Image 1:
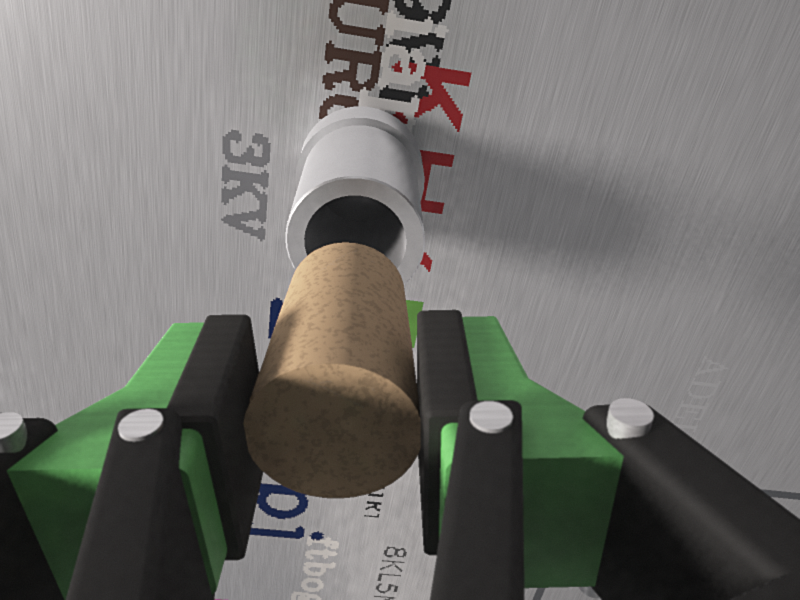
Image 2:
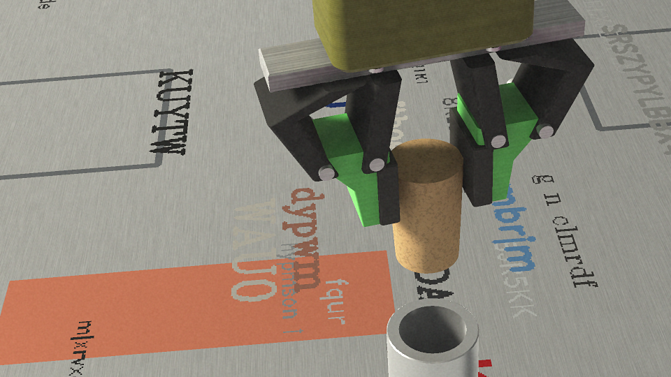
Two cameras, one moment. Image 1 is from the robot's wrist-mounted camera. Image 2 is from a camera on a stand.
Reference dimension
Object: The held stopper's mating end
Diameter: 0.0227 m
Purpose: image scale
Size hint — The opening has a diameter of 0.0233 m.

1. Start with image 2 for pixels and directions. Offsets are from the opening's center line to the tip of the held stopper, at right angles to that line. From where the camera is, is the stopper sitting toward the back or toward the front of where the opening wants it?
back
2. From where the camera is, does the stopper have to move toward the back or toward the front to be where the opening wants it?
front
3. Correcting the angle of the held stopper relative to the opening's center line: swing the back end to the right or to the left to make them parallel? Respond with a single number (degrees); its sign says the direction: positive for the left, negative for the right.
0
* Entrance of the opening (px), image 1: (355, 243)
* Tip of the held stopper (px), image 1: (347, 293)
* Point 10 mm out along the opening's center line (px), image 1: (353, 263)
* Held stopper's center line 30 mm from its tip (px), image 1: (337, 398)
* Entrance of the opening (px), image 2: (432, 329)
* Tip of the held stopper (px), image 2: (427, 252)
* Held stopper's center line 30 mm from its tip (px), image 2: (425, 180)
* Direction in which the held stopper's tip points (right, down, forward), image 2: [0.07, 0.80, 0.60]
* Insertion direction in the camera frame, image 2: [0.06, 0.80, 0.60]
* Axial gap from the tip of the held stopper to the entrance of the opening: 31 mm
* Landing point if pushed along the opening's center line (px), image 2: (428, 319)
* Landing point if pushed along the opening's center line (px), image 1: (353, 224)
